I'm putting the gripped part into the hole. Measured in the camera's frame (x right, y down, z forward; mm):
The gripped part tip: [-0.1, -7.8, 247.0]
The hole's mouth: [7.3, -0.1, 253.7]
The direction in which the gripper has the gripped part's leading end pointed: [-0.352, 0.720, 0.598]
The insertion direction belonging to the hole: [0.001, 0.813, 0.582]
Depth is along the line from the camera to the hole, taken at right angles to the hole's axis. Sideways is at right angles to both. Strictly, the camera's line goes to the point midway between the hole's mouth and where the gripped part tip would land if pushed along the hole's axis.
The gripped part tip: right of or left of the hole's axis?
left
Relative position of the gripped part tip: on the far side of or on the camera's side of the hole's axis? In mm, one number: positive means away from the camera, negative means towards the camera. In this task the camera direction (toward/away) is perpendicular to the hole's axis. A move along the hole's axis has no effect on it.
-1
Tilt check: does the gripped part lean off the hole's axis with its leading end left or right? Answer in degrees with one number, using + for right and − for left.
-21
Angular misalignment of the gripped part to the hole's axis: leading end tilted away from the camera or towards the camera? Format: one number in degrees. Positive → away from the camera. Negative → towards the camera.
4
